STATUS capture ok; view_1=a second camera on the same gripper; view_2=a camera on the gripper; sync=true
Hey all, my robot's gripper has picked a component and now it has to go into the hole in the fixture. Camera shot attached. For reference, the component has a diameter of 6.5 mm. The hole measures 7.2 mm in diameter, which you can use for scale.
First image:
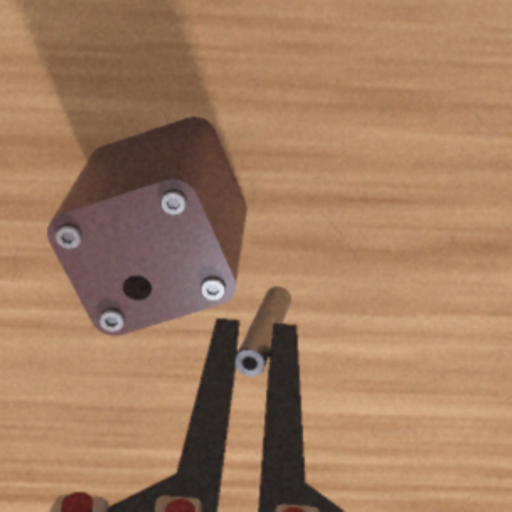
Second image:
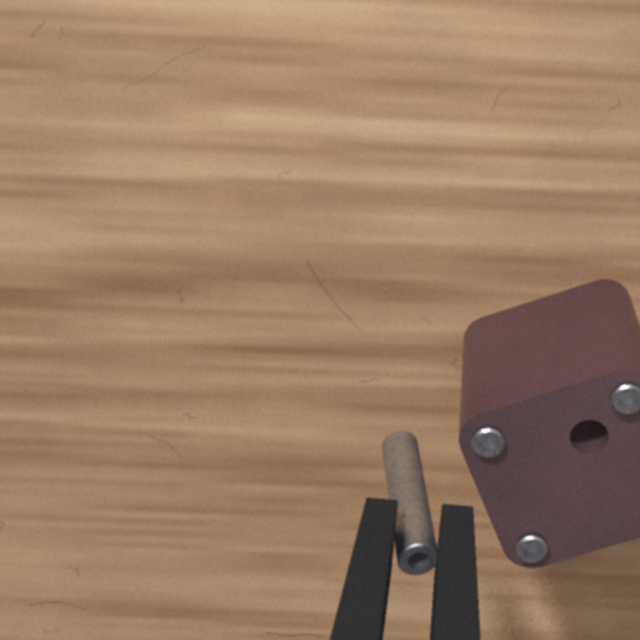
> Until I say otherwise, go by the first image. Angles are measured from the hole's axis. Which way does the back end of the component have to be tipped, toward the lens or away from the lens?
Away from the lens
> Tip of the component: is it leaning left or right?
Right.
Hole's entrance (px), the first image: (137,287)
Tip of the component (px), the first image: (278,298)
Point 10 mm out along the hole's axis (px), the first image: (128,311)
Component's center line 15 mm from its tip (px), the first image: (264,329)
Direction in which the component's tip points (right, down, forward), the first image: [0.15, -0.24, 0.96]
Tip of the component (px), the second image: (399,445)
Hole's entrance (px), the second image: (589,436)
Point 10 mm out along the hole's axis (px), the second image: (594,467)
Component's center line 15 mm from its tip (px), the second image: (408,501)
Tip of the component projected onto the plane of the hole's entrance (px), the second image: (401,434)
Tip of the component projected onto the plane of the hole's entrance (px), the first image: (278,289)
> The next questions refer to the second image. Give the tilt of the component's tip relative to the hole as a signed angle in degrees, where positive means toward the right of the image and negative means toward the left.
-10°
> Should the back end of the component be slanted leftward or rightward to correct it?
It should be slanted leftward.
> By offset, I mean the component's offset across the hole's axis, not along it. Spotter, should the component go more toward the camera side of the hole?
No
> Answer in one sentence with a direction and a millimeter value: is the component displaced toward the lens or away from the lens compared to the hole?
It is displaced 1.1 mm toward the lens.
